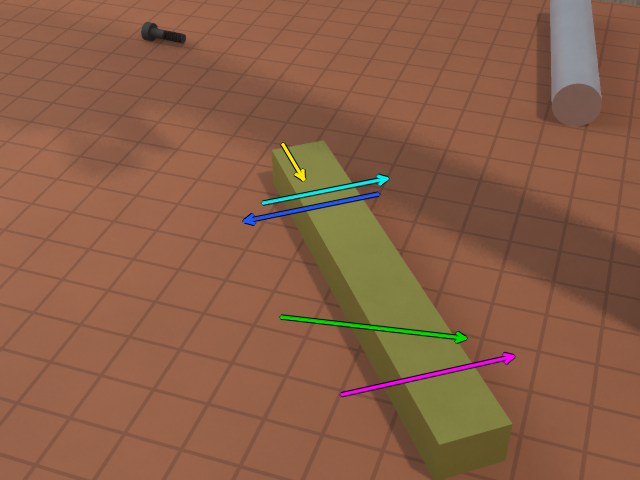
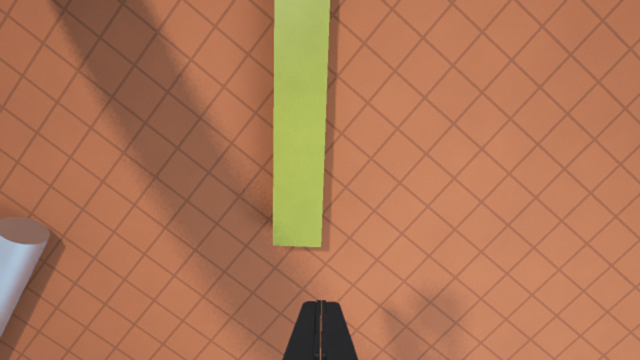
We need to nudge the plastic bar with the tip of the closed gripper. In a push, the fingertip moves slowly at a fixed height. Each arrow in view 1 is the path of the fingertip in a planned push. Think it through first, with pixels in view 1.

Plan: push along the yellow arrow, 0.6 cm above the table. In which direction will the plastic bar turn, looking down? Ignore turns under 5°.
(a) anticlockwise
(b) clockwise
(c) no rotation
Center of mass: [369, 279]
Path: [282, 144] to [303, 179]
The line of the push goes through the center of mass.
That leaves almost no lever to turn it.
Answer: c
